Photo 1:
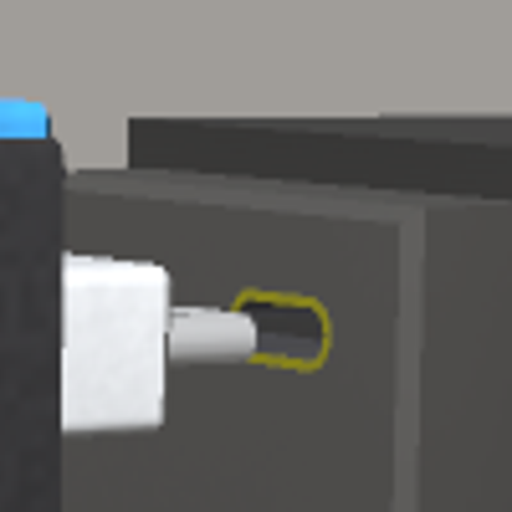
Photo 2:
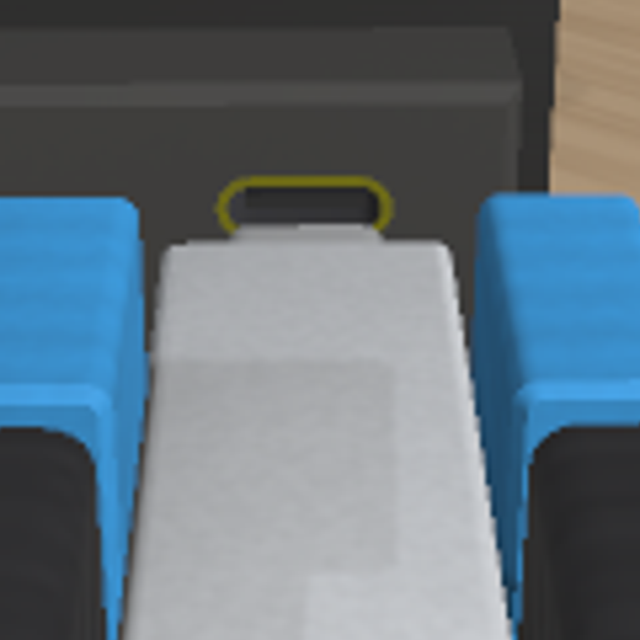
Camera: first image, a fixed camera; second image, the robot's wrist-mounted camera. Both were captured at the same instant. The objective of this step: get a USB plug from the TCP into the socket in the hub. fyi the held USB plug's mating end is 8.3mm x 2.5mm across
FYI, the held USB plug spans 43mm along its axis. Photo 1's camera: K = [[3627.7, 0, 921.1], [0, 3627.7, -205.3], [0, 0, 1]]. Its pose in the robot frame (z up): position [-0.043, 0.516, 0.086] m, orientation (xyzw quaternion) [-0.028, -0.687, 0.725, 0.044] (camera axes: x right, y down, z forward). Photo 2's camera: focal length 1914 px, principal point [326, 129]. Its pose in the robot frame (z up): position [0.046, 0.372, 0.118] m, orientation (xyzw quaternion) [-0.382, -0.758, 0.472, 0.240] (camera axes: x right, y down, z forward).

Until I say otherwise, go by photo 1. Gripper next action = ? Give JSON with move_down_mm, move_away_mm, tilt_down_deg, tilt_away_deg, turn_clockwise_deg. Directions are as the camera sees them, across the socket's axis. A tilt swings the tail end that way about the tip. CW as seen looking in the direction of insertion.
{"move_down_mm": 0.0, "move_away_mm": 0.0, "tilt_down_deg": 1, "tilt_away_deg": 0, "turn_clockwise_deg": 0}
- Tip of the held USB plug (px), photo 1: [216, 333]
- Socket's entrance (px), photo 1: [279, 330]
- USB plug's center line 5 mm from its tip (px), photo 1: [134, 337]
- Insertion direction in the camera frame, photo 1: [0.73, 0.05, 0.68]
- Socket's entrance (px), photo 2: [304, 208]
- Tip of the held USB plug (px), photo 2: [305, 243]
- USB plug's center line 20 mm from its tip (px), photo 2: [309, 463]
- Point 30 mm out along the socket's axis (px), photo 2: [311, 555]
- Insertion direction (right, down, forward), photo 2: [-0.02, -0.44, 0.90]
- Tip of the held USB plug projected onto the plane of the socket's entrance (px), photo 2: [304, 208]
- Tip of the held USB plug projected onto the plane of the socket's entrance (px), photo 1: [279, 329]
